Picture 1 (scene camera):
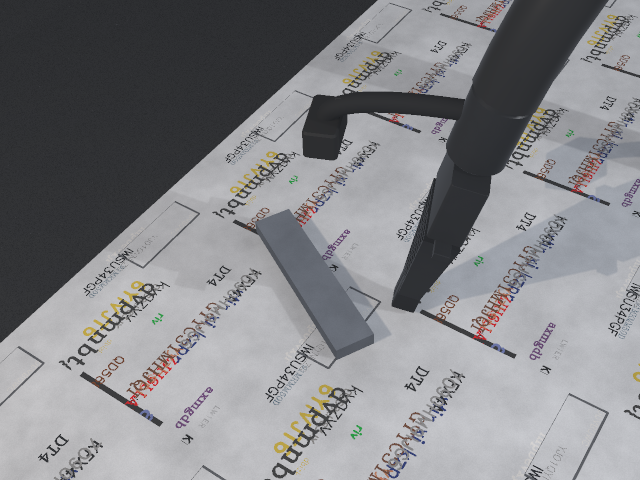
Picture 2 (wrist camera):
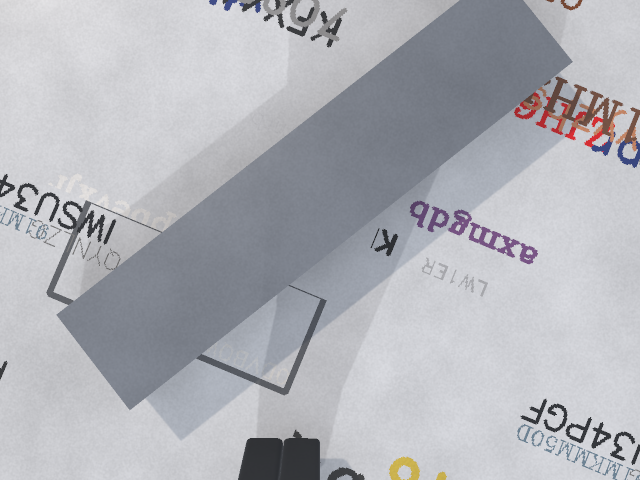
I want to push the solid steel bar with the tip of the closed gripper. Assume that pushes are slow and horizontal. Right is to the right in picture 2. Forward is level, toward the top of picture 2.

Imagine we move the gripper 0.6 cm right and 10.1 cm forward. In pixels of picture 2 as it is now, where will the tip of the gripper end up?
(303, 120)

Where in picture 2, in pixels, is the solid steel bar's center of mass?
(316, 190)

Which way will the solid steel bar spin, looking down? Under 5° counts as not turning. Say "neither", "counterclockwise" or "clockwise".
clockwise
